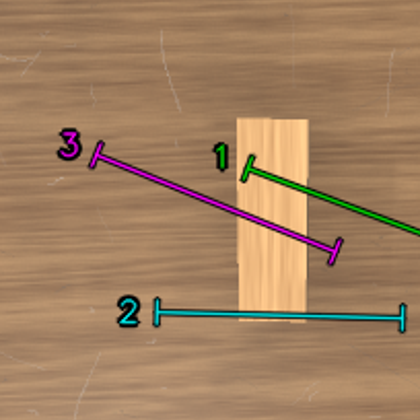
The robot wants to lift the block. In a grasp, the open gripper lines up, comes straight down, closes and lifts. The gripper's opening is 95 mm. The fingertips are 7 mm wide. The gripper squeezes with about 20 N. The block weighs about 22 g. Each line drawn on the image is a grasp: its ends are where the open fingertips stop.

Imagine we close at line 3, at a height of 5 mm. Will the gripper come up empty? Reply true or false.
false
